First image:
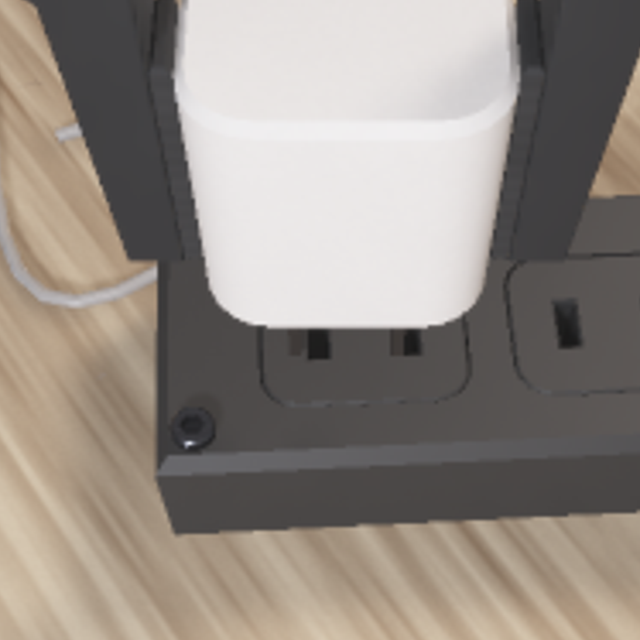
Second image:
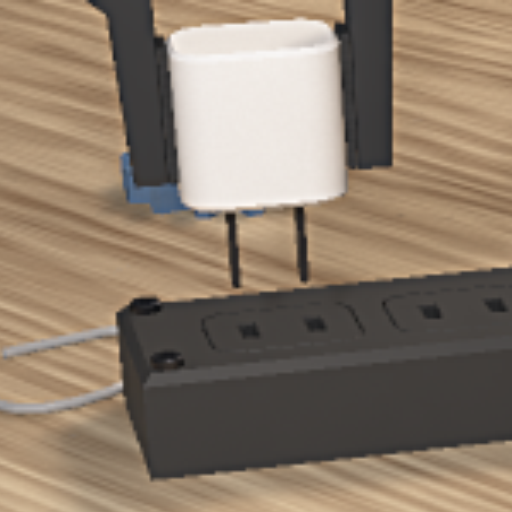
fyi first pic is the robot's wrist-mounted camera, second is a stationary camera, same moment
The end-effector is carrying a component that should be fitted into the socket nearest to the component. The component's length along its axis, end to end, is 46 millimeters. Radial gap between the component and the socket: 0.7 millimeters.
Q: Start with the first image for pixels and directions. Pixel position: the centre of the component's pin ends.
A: (346, 337)
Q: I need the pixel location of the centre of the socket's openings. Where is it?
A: (362, 332)
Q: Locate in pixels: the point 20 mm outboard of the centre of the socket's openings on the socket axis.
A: (365, 235)
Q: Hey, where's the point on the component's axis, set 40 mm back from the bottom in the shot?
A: (346, 83)
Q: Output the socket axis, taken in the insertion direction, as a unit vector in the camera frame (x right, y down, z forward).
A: [0.00, 0.38, 0.93]
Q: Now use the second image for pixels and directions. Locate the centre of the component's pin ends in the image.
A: (269, 280)
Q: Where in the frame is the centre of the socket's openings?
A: (281, 327)
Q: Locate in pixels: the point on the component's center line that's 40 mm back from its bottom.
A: (253, 68)
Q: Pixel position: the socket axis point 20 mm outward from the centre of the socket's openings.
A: (274, 225)
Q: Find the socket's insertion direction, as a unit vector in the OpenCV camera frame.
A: [0.03, 0.87, 0.50]
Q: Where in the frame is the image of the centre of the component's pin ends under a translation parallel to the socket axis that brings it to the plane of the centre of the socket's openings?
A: (274, 344)
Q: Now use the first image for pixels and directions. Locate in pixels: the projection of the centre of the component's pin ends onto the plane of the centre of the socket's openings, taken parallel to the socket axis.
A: (346, 391)
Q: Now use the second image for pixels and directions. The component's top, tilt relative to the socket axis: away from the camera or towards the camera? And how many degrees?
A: 0 degrees
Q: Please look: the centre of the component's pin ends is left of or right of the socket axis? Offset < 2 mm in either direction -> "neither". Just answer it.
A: neither
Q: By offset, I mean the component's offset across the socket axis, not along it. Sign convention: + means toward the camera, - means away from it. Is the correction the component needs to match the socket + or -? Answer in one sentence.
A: The correction is -.
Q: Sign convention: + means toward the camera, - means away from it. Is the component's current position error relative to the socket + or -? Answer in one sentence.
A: The error is +.
